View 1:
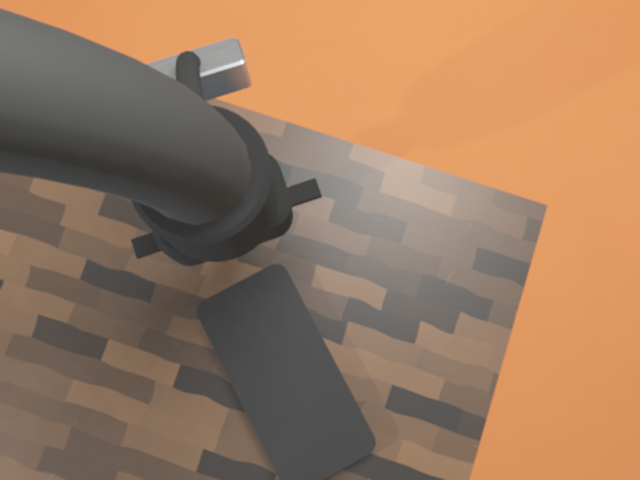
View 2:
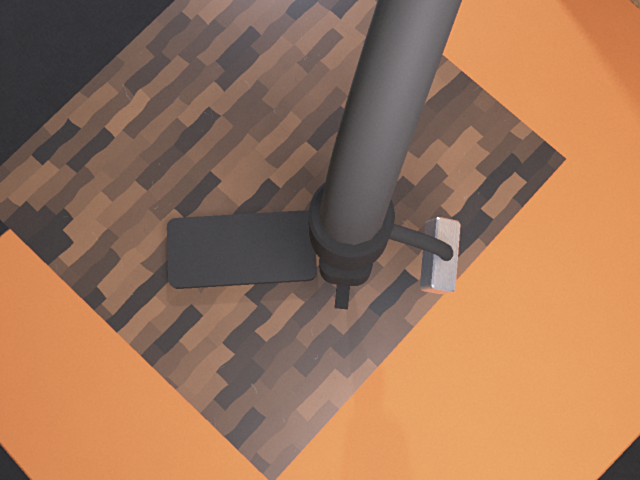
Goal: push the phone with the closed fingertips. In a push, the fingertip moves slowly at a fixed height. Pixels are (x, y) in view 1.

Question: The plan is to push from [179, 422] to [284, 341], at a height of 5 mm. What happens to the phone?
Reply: It slides, and turns clockwise by about 30° (seen from above).
